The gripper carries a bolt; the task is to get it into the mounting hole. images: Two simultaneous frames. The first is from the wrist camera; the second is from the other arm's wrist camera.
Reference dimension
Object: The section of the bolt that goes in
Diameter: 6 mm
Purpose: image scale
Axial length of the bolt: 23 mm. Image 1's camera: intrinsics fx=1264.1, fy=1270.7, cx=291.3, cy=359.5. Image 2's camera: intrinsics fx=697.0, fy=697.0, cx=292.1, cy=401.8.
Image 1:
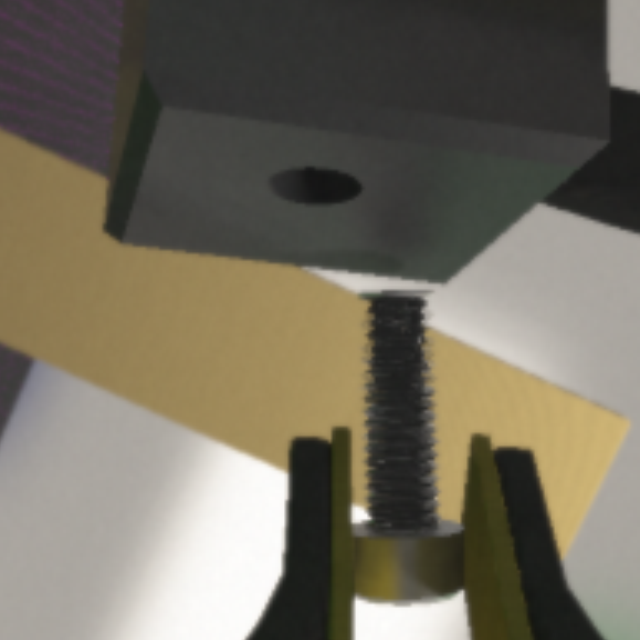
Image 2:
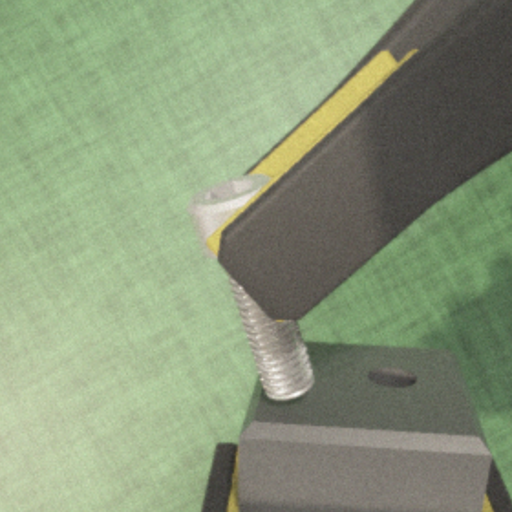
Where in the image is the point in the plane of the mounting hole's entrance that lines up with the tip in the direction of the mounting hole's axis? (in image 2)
[289, 403]
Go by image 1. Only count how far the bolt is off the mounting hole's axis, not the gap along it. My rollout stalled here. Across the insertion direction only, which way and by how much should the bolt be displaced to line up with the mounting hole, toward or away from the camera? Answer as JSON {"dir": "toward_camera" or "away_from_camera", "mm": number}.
{"dir": "toward_camera", "mm": 14.5}
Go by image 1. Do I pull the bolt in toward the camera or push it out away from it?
Pull it in toward the camera, 14.5 mm.
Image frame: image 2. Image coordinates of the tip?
[289, 386]
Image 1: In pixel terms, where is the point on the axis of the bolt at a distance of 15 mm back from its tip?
[401, 486]
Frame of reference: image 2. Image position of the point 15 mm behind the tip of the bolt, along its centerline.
[253, 266]
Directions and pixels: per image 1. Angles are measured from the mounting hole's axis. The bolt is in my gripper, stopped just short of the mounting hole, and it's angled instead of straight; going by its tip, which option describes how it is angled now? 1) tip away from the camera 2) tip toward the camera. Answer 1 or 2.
2
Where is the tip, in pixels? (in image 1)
[396, 290]
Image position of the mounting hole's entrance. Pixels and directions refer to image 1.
[314, 186]
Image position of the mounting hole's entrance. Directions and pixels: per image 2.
[392, 377]
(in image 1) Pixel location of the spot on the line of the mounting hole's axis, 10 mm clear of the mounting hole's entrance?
[307, 333]
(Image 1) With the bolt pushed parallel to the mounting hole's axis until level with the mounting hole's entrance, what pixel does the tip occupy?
[397, 262]
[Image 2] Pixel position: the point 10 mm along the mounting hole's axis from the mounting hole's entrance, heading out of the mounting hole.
[400, 301]
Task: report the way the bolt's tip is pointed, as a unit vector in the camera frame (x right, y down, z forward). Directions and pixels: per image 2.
[0.25, 0.81, 0.53]
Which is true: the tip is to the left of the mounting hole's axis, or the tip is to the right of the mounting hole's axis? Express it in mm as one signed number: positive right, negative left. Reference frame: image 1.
6.1
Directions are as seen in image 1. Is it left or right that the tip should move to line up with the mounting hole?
Left
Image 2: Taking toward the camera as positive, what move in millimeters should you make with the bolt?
-9.8 mm
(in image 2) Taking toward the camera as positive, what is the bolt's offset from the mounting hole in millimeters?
9.8 mm
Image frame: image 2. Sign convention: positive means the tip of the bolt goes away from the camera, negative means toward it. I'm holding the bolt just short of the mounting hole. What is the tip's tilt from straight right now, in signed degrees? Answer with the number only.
9
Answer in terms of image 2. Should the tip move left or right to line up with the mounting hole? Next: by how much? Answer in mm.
12.2 mm right
